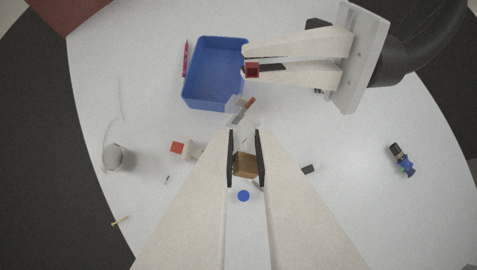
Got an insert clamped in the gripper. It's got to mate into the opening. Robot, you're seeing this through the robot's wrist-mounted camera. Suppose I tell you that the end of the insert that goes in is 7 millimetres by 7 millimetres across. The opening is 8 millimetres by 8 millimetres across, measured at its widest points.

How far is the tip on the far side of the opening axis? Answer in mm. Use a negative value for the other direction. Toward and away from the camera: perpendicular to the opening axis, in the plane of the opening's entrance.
4
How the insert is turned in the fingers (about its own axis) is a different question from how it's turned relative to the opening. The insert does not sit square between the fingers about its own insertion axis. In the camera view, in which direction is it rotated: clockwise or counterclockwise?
Clockwise
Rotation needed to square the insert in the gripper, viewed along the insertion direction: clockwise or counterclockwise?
Counterclockwise
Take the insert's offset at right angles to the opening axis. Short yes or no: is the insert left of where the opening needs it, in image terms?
Yes
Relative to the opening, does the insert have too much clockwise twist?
Yes.
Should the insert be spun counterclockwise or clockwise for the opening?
Counterclockwise
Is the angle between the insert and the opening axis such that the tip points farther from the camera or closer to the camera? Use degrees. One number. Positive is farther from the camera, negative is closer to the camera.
-6
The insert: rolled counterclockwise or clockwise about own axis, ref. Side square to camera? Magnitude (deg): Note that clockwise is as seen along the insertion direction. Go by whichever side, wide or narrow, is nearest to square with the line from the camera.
Hard to tell from this view: probably between 48° clockwise and 16° clockwise. I'd look again from closer, or from another side.
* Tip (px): [240, 97]
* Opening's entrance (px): [252, 72]
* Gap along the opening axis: 27 mm
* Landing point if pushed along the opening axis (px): [240, 77]
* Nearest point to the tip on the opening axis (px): [254, 92]
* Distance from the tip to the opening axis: 11 mm
